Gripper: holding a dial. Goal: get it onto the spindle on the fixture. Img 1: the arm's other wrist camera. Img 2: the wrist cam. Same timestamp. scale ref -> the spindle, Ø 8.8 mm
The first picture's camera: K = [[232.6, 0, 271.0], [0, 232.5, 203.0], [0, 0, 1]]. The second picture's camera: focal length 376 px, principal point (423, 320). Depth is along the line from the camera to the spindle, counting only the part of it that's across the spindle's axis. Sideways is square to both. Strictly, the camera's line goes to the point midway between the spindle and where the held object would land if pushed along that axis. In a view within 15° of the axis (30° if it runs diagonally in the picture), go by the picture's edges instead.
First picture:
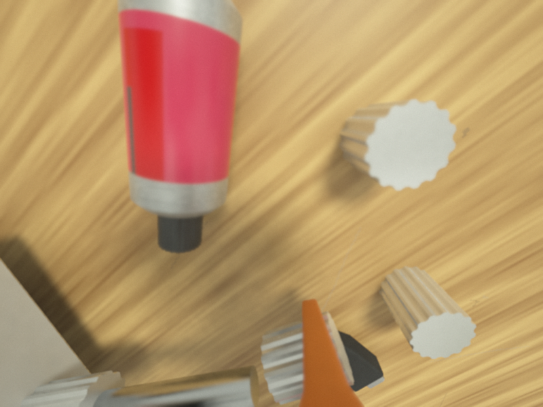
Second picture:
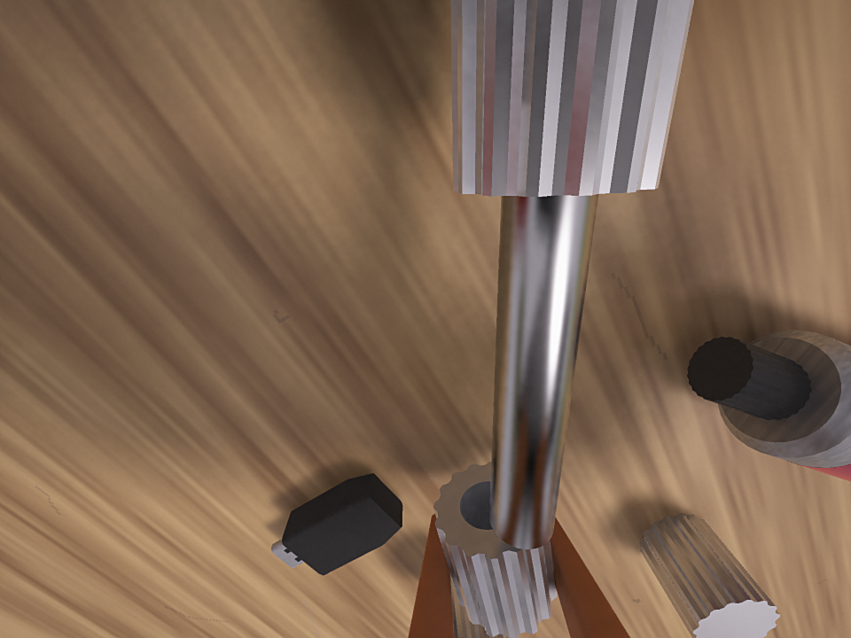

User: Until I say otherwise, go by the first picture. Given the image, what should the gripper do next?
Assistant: Swing the dial's rear end 6° toward the bottom of the picture and 9° away from the viewer, pivoting on its leading end. Move the dial 3.8 mm toward the bottom of the picture and 6.5 mm toward the viewer. Then slide it straight on.
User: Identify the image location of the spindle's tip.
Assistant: (254, 385)
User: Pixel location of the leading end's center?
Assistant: (274, 365)
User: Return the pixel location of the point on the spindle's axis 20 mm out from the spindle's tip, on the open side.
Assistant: (330, 373)
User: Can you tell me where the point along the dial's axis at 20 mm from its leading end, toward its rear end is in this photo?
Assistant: (339, 345)
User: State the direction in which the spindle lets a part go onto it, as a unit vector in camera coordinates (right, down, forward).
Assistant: [-0.97, 0.23, 0.10]
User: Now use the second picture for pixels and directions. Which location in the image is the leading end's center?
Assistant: (487, 503)
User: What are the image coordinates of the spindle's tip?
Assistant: (520, 519)
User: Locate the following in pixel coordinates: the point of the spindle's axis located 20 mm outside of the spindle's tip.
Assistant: (513, 607)
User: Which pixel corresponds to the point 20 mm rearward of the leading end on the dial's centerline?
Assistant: (504, 581)
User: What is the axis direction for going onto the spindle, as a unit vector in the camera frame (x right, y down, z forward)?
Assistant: [-0.04, -0.92, -0.39]
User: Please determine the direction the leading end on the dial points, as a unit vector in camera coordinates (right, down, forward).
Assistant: [-0.22, -0.89, -0.39]
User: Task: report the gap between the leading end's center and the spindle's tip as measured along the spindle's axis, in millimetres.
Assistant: 4.5 mm
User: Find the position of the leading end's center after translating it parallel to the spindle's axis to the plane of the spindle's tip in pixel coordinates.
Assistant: (488, 483)
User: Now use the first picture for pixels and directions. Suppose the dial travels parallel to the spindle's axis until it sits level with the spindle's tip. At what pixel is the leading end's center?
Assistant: (259, 367)
